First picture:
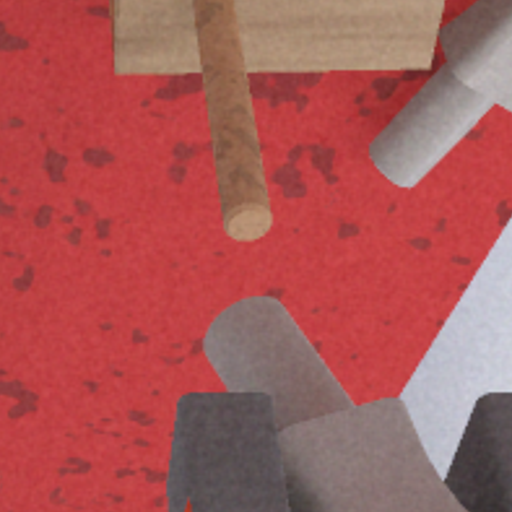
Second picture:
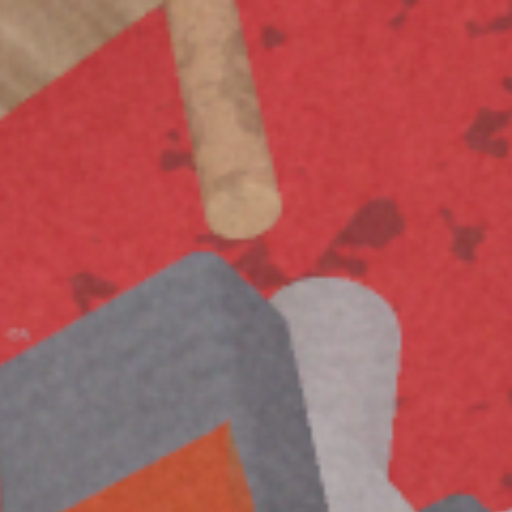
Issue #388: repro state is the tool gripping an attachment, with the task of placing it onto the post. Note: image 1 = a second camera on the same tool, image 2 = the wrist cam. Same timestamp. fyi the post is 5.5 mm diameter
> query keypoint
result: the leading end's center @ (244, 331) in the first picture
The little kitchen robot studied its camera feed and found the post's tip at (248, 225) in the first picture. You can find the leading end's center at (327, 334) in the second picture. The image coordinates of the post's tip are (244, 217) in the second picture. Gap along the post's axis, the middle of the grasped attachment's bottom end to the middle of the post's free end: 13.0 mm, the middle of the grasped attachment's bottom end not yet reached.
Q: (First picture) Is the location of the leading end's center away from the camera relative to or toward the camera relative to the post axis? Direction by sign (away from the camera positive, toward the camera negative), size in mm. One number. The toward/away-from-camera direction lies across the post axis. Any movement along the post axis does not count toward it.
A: 3
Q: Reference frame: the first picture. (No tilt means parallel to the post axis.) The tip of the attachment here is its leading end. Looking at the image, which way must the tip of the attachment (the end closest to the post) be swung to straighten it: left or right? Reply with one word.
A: right
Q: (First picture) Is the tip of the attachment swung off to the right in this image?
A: No.
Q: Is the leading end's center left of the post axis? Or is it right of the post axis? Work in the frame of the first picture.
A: left
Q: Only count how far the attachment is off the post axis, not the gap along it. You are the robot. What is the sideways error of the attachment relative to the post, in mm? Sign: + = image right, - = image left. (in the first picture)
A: -2 mm
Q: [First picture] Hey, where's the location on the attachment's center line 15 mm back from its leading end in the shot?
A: (306, 422)
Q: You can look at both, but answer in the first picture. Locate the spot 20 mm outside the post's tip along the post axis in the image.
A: (268, 355)
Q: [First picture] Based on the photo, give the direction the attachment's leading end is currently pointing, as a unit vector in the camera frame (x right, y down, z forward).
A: [-0.37, -0.69, 0.62]
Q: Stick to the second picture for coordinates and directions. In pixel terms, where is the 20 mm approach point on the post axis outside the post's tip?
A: (288, 426)
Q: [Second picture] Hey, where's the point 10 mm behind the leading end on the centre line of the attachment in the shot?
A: (314, 424)
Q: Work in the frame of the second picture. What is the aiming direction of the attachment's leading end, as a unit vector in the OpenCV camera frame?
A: [0.22, -0.66, 0.72]
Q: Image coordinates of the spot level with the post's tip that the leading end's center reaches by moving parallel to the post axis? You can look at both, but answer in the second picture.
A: (296, 202)
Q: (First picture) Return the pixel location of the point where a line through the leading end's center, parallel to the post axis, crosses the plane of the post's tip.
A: (232, 249)
